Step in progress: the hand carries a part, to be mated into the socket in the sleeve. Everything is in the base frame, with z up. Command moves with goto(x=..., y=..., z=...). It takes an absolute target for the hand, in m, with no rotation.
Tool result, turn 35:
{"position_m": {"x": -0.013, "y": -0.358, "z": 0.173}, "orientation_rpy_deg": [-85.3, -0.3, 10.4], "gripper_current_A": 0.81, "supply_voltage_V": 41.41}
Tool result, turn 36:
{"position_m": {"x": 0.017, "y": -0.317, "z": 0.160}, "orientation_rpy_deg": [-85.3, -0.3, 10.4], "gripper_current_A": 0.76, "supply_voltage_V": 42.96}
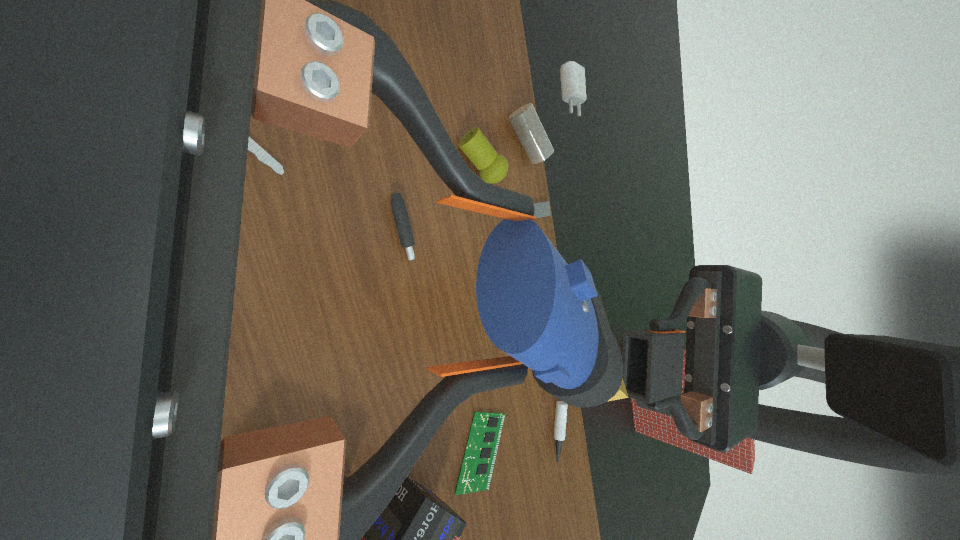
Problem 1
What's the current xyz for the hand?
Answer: {"x": 0.017, "y": -0.317, "z": 0.160}
